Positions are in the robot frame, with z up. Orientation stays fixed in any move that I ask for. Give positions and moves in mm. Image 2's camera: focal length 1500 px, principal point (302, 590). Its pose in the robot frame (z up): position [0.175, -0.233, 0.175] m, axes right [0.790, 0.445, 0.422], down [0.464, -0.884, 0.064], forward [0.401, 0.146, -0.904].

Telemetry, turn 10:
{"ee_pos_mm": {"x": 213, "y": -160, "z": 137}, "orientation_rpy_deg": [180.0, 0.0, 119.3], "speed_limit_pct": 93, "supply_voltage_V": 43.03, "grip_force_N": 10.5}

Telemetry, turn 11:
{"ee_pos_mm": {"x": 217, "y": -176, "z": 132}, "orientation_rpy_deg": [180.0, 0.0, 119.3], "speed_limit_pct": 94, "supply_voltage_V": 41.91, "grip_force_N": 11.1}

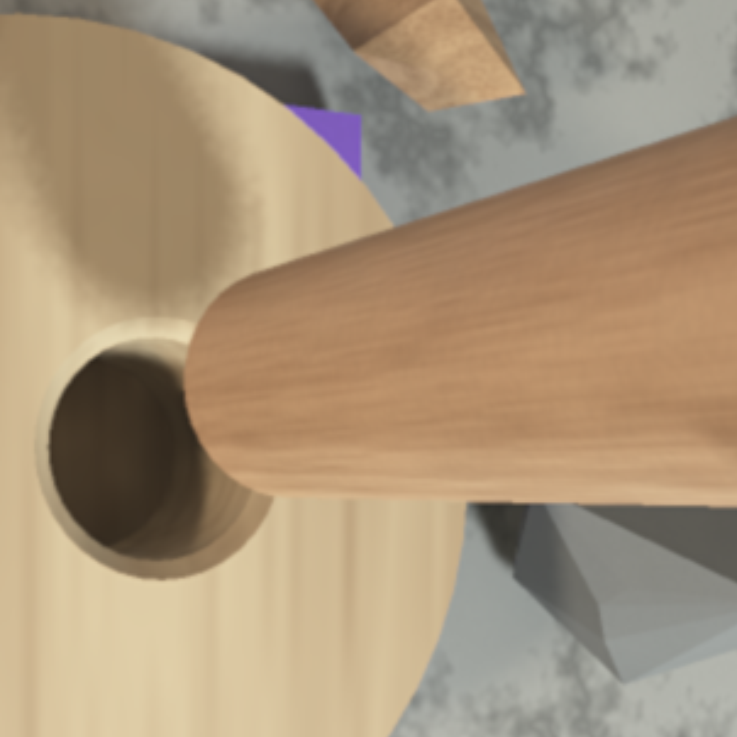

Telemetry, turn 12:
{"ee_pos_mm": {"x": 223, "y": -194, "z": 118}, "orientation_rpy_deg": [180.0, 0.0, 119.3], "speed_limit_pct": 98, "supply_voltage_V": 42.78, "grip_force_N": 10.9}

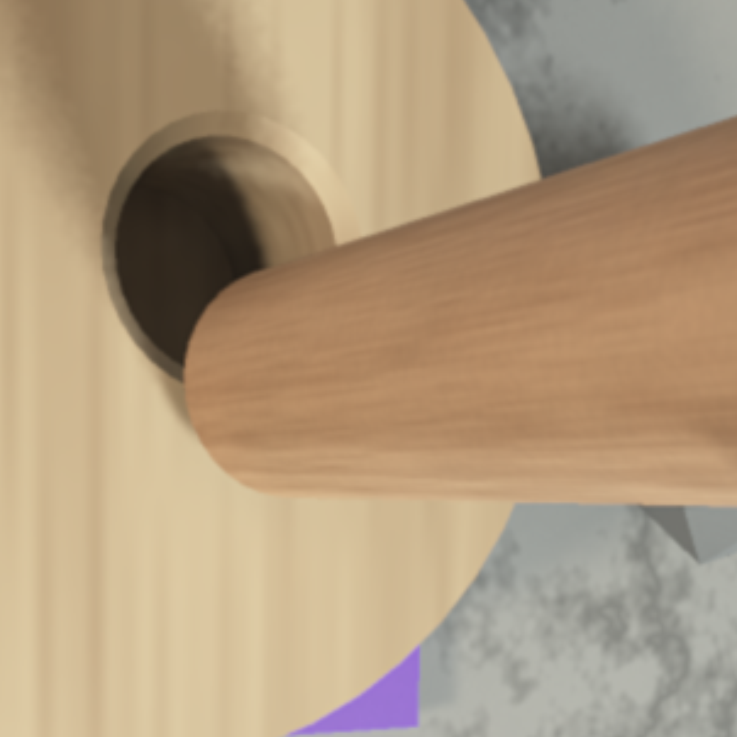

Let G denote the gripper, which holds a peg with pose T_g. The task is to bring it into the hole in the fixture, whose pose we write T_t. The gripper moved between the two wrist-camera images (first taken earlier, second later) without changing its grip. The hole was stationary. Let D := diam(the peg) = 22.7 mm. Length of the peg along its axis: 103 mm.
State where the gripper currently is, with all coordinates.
{"x": 223, "y": -194, "z": 118}
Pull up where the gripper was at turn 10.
{"x": 213, "y": -160, "z": 137}
